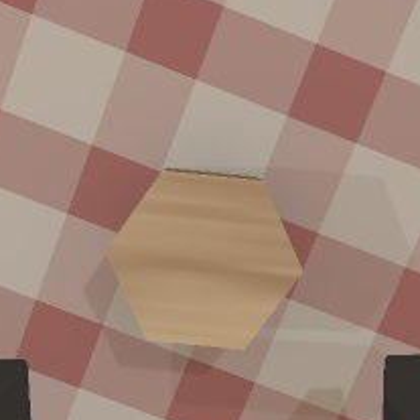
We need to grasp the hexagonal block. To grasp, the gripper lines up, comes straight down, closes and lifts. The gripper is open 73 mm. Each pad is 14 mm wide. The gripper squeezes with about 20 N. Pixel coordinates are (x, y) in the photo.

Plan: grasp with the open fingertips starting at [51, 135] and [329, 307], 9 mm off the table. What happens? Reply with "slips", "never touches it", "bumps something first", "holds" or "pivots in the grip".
holds
